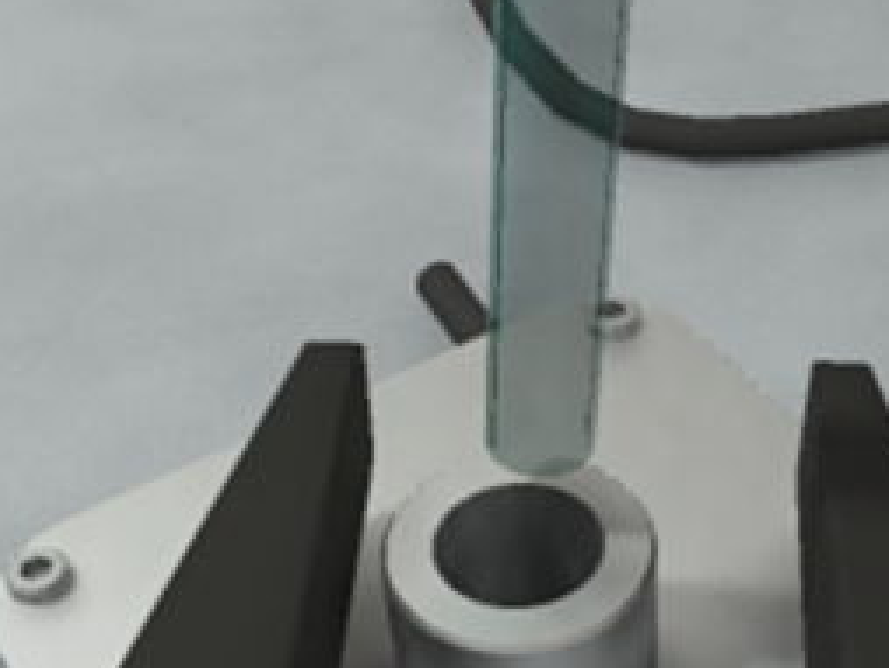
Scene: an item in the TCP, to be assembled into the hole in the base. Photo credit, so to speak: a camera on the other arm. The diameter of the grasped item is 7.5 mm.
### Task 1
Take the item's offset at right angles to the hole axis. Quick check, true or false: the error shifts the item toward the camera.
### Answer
False
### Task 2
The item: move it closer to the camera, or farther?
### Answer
Closer
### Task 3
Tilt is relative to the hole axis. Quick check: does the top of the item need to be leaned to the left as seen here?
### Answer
Yes.
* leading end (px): (540, 440)
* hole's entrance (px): (518, 543)
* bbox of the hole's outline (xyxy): [432, 482, 605, 608]
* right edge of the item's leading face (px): (595, 440)
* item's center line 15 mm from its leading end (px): (550, 261)
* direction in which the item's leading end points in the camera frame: [-0.05, 0.72, 0.69]
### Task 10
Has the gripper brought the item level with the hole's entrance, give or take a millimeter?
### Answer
no
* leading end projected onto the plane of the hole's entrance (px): (543, 487)
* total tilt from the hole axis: 5°
